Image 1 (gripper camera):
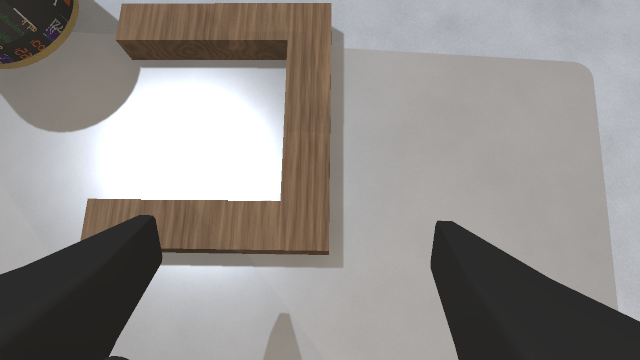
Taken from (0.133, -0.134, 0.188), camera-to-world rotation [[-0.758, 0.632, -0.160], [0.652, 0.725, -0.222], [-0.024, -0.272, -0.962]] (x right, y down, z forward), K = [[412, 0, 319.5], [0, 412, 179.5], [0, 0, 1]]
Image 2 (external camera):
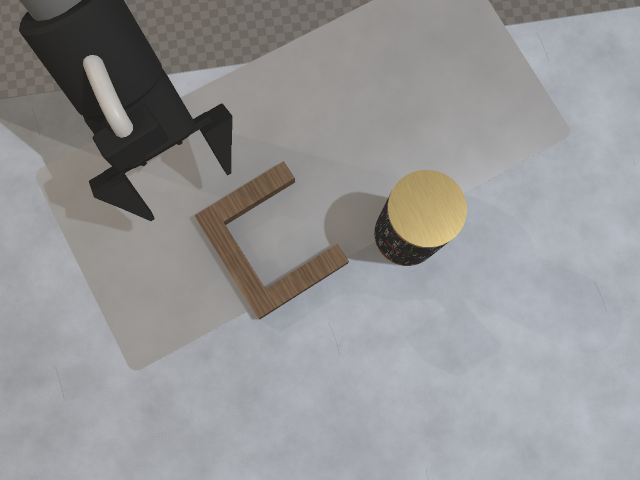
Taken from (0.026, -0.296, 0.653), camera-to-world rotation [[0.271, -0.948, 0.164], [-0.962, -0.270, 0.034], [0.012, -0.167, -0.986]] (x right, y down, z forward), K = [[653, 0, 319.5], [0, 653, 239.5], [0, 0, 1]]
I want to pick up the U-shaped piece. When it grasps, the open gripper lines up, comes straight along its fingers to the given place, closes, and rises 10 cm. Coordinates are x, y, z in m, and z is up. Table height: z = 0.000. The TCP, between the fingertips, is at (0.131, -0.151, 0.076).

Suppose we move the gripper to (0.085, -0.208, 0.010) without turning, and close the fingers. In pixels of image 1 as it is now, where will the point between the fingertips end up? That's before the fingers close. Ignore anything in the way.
(304, 105)

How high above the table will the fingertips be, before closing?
0.010 m

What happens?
It's held firmly, and lifts cleanly.

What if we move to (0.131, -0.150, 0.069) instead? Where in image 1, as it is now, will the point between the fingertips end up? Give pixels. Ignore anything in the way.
(300, 248)

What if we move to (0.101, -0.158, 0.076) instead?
(359, 155)

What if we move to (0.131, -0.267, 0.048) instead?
(116, 31)
